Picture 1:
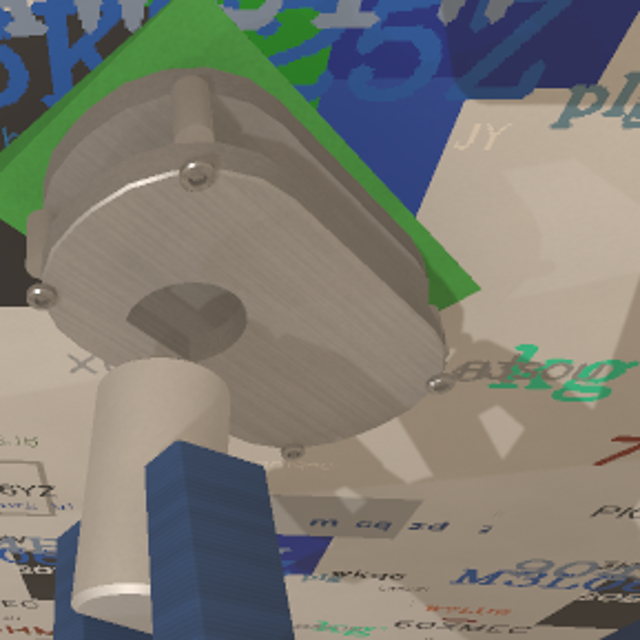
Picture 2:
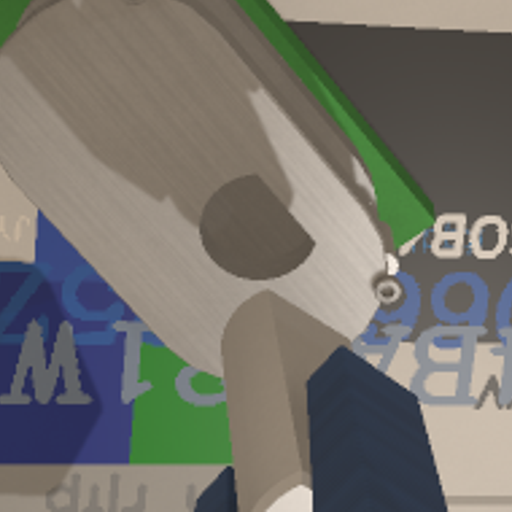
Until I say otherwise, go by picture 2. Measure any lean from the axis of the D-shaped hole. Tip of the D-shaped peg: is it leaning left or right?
Left.
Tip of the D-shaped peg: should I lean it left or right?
Right.
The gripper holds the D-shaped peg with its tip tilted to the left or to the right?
The tip is tilted to the left.
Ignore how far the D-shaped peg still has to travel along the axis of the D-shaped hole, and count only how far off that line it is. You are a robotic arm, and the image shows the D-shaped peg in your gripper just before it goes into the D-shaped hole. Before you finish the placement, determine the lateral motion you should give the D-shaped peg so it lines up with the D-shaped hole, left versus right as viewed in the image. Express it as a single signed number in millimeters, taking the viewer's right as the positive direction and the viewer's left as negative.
-3.7 mm
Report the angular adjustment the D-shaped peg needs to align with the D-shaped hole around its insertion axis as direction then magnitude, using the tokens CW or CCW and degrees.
CW 14
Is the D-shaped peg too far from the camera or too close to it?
Too far from the camera, by 6.6 mm.
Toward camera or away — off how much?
6.6 mm away from the camera.
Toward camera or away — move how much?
6.6 mm toward the camera.
